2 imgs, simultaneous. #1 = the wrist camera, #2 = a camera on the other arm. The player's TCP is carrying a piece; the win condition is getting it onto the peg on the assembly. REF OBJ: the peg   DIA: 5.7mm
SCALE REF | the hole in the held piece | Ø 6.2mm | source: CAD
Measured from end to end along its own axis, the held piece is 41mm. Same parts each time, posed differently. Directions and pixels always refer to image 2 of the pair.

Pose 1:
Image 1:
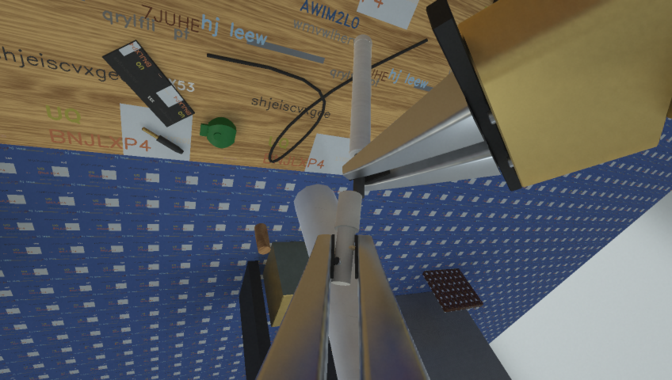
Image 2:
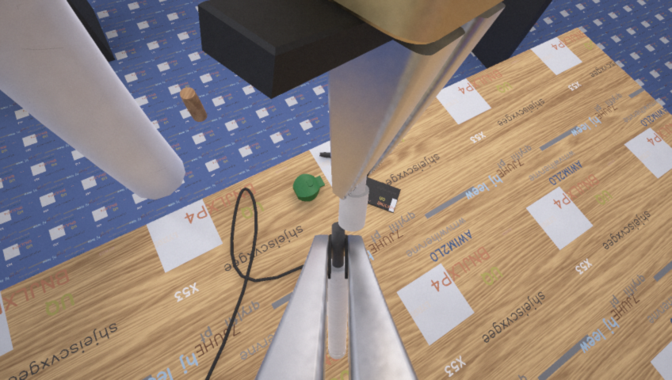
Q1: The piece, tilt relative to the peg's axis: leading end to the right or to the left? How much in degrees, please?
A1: 2° left
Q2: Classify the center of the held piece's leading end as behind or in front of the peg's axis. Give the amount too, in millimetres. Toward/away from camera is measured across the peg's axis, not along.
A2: 1 mm behind
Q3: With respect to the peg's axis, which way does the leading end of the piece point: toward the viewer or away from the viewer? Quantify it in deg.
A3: 3° toward
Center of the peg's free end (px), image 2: (338, 226)
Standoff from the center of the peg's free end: 1 mm

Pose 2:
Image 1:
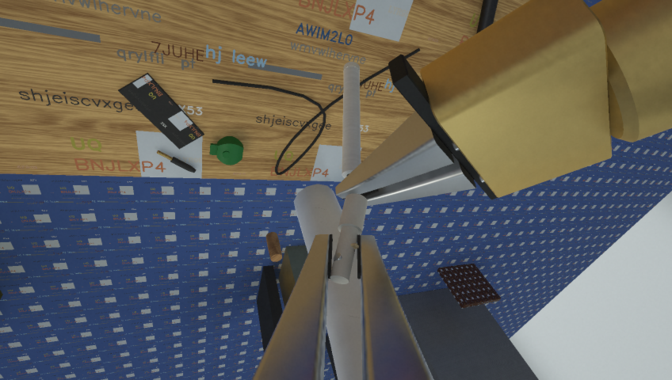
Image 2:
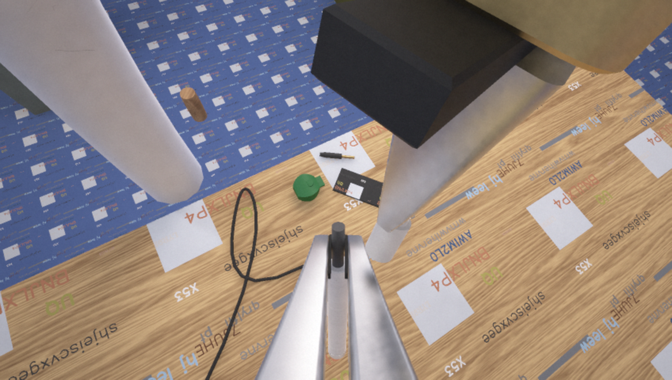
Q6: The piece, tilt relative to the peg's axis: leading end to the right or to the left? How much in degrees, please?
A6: 15° left
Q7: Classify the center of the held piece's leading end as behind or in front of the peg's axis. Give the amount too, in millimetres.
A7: 13 mm in front
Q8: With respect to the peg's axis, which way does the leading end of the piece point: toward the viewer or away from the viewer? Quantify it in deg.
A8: 3° toward
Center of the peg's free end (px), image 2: (338, 226)
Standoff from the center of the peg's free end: 2 mm

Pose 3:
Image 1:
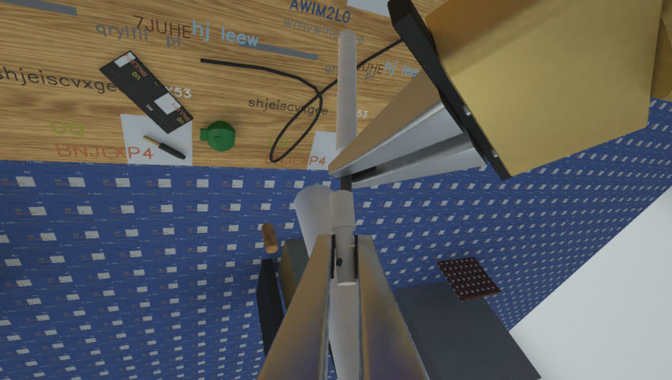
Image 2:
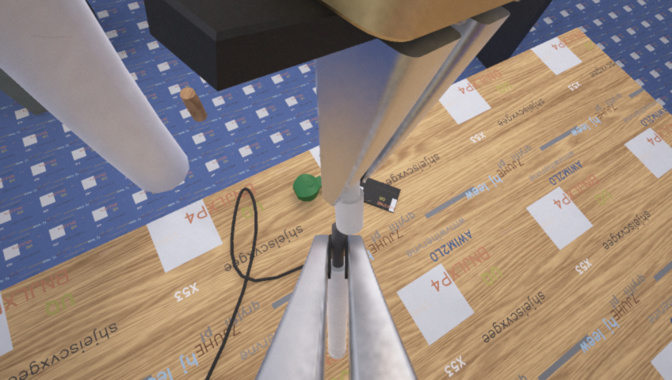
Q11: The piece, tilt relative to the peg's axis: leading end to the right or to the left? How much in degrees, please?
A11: 2° right
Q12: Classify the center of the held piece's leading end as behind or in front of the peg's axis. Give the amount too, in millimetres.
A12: 1 mm in front
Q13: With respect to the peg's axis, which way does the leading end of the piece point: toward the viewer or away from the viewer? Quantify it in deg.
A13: 4° away
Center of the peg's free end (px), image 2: (338, 226)
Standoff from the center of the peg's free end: 2 mm

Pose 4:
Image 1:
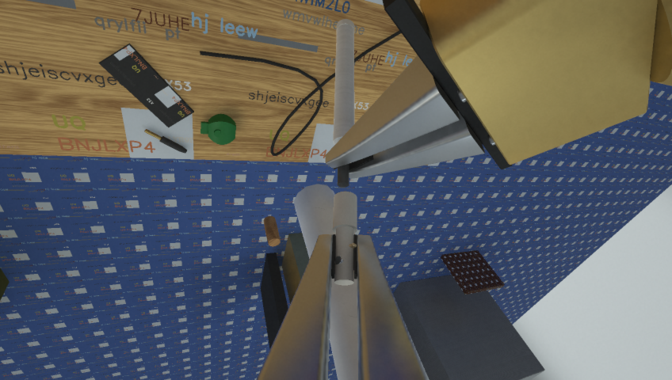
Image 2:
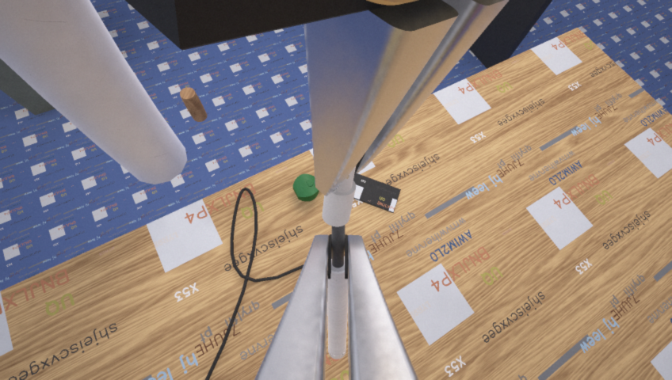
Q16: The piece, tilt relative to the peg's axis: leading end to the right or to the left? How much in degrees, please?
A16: 6° left
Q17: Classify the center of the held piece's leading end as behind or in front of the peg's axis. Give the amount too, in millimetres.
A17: 1 mm in front
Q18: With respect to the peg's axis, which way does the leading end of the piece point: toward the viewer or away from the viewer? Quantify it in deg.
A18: 5° away
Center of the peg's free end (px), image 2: (338, 226)
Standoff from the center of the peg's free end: 6 mm
